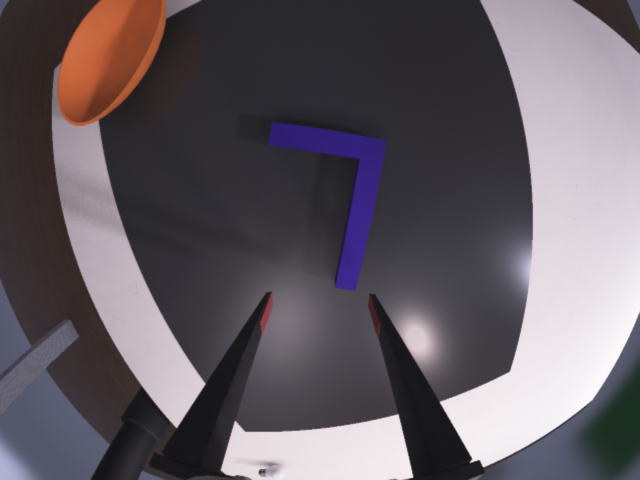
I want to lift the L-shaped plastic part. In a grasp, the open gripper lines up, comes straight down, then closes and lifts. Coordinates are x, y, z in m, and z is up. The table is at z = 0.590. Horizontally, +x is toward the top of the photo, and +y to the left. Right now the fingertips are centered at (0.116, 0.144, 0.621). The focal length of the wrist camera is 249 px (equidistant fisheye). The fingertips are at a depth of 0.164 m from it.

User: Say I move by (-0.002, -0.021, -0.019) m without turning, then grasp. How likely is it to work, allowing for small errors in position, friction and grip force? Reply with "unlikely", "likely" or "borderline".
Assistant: borderline

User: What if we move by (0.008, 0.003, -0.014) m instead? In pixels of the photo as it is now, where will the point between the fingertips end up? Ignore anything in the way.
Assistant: (316, 279)

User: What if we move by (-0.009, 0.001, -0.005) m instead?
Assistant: (319, 306)

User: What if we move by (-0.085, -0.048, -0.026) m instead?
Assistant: (371, 360)

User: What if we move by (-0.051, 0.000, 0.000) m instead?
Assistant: (320, 354)

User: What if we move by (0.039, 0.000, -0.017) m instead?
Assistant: (321, 235)
